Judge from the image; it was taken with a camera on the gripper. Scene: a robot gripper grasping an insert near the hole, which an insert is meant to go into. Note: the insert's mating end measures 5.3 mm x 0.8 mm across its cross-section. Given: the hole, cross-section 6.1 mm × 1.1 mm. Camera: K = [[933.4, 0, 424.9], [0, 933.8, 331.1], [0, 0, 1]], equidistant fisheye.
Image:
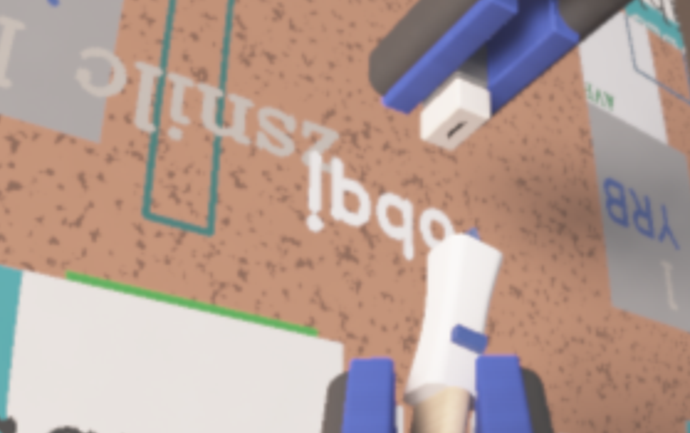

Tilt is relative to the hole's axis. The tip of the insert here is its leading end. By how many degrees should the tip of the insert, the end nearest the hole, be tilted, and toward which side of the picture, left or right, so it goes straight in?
9° to the left
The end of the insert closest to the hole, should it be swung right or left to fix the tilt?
It should be swung left.
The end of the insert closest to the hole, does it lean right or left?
It leans right.
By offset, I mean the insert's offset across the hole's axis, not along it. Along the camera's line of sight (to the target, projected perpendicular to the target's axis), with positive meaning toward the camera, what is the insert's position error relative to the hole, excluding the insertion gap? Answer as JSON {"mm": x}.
{"mm": 10.0}
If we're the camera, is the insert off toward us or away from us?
toward us
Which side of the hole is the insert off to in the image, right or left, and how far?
Right, 1.8 mm
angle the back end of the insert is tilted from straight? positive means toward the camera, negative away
+6°
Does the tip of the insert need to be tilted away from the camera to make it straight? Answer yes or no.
no
